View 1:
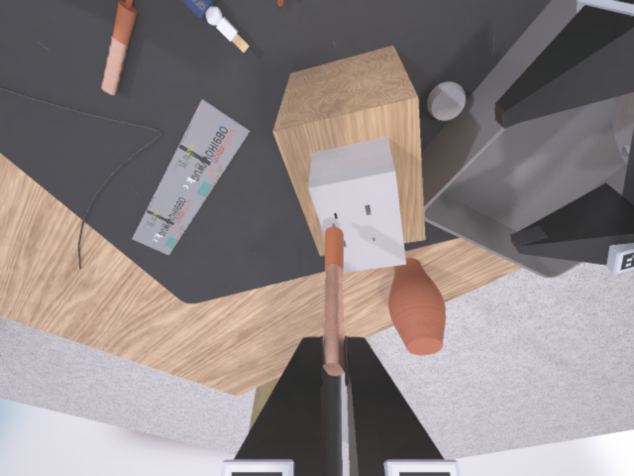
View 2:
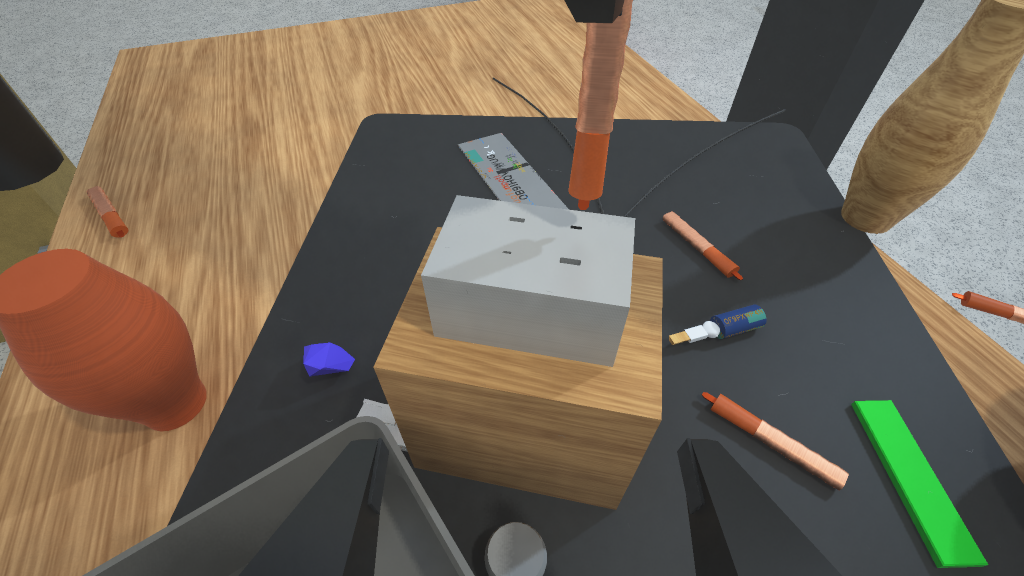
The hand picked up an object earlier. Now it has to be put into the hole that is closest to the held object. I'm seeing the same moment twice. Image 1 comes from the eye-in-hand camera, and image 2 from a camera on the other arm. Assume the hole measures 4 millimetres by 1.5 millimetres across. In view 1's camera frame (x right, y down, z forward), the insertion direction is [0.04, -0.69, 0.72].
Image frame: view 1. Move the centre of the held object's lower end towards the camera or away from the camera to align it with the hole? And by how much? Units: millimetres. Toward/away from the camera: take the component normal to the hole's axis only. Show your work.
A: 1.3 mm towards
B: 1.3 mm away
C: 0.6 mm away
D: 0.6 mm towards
View 1: tip at [334, 224], hole at [335, 215]
View 2: tip at [582, 209], hole at [576, 227]
Let g be the gap along the axis, d the offset away from view 1's camera, and s the offset to the right in view 1
s ≈ -0.7 mm
In view 1 it looks 4.2 mm out along the axis: 0.65 g + 0.76 d = 4.2
In view 2 it looks 1.4 mm across the axis (right is positive): -0.97 d - 0.25 s = 1.4
Solving: g = 7.9 mm, d = -1.3 mm
Answer: B
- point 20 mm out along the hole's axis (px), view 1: [335, 243]
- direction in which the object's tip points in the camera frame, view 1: [0.04, -0.69, 0.72]
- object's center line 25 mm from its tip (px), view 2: [591, 143]
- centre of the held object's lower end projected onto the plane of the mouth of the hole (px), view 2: [580, 227]
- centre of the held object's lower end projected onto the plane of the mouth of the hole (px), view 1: [334, 214]
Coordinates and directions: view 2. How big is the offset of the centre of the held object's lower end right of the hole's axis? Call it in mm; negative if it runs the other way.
1.4
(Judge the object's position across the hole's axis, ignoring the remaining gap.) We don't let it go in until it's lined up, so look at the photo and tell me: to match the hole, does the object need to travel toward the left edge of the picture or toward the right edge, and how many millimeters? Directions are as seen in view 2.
Toward the left edge, 1.4 mm
